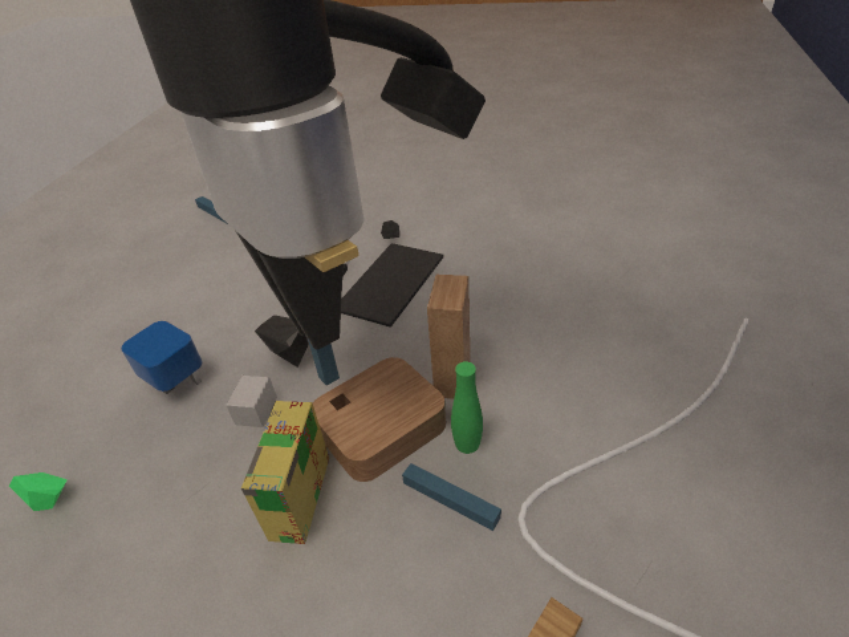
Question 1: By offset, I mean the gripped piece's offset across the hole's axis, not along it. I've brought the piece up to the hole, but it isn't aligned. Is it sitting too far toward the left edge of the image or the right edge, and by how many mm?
The left edge, 3 mm
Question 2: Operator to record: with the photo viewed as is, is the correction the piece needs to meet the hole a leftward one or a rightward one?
Rightward
